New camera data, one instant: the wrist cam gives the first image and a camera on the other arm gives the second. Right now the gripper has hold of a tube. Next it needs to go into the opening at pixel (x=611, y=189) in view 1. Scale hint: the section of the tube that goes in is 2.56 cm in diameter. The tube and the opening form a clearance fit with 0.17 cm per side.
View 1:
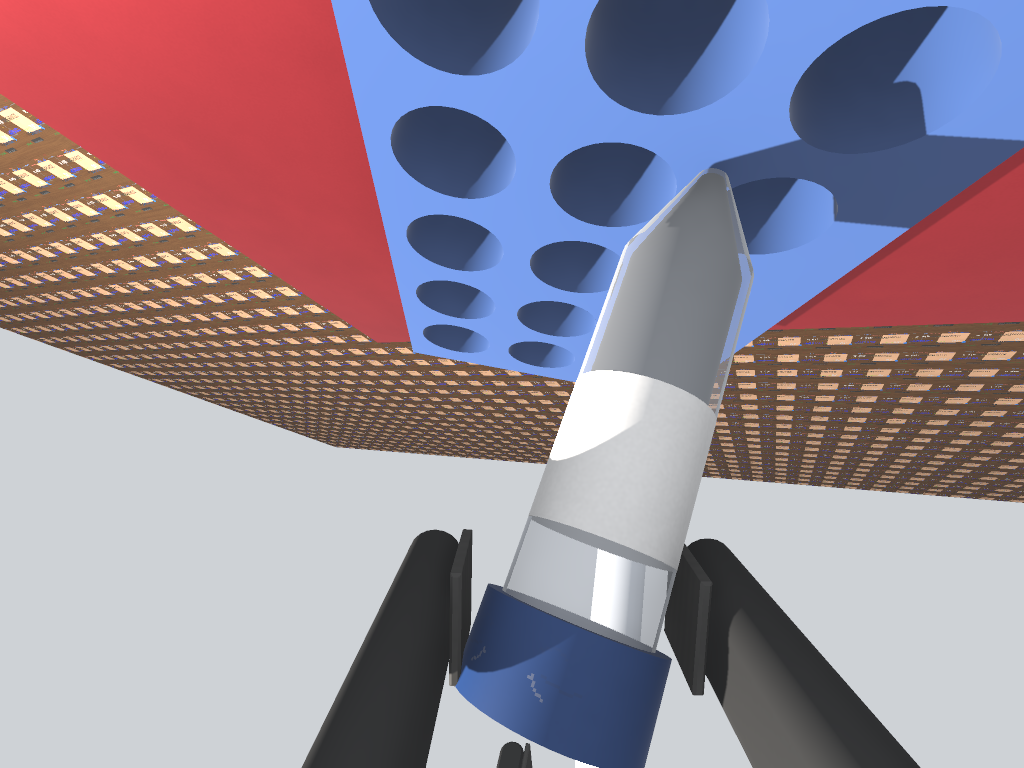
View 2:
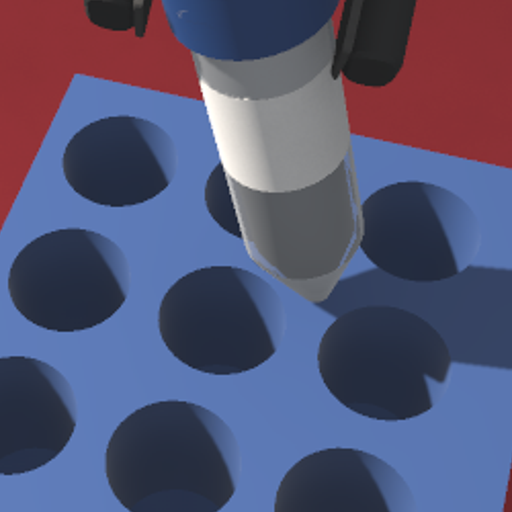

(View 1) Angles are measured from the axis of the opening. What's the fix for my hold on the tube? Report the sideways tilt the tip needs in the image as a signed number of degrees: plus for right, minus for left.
-11°

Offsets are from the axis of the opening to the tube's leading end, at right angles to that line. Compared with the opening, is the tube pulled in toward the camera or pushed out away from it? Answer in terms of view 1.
Pulled in

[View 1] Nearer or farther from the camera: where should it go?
farther

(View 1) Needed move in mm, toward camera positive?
-6 mm

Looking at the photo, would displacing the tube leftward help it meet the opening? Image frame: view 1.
Yes
